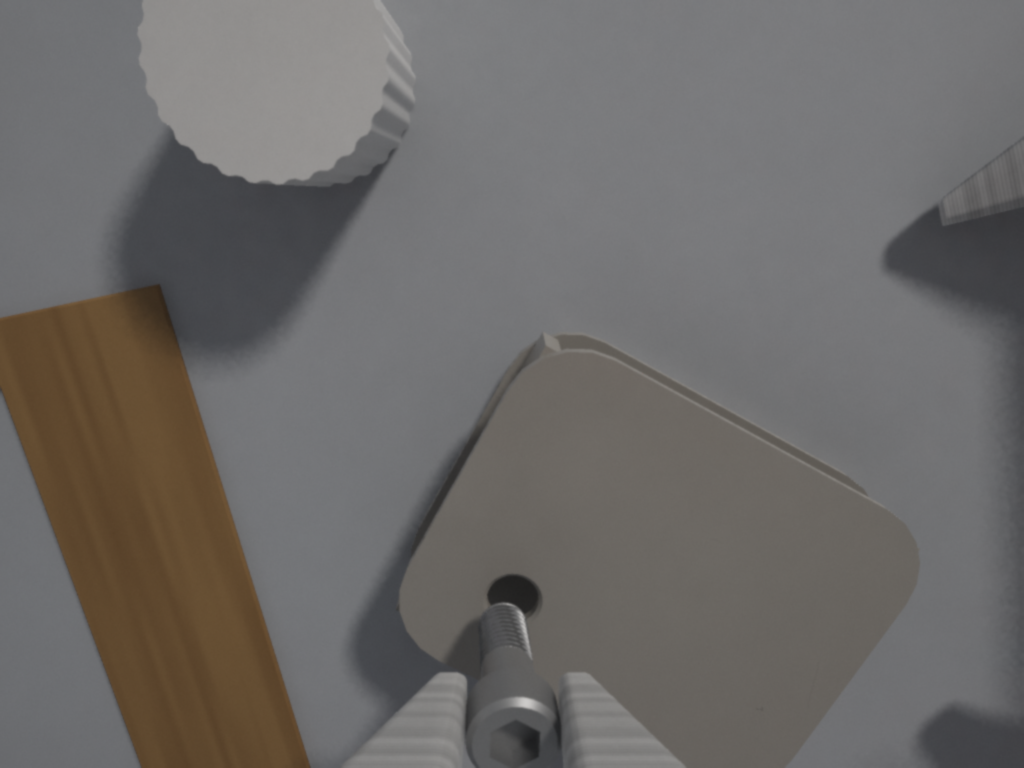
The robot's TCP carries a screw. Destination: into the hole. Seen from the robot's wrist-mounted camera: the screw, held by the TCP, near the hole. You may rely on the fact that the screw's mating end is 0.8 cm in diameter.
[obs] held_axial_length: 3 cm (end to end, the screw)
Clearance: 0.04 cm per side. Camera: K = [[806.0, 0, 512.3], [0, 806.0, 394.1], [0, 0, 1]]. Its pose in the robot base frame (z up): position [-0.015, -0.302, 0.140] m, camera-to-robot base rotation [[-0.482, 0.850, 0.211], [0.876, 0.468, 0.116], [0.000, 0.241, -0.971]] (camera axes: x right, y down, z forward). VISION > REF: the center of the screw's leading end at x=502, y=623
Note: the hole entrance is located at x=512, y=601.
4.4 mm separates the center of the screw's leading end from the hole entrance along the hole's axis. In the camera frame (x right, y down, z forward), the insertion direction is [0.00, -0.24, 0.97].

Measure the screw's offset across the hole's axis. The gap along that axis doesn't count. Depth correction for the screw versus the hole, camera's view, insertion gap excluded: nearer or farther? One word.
nearer
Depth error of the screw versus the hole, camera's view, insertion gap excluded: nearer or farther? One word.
farther
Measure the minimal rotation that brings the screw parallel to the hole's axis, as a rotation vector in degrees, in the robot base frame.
[3, 2, 0]
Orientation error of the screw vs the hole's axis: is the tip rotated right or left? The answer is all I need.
left
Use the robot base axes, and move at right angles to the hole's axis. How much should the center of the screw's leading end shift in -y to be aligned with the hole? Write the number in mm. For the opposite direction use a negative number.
-0.6
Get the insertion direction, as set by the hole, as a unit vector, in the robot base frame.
[0.00, 0.00, -1.00]
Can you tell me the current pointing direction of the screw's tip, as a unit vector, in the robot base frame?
[0.04, -0.05, -1.00]
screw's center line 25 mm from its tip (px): x=512, y=720
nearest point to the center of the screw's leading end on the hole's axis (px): x=512, y=614
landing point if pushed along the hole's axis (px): x=502, y=610
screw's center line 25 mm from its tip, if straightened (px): x=500, y=721
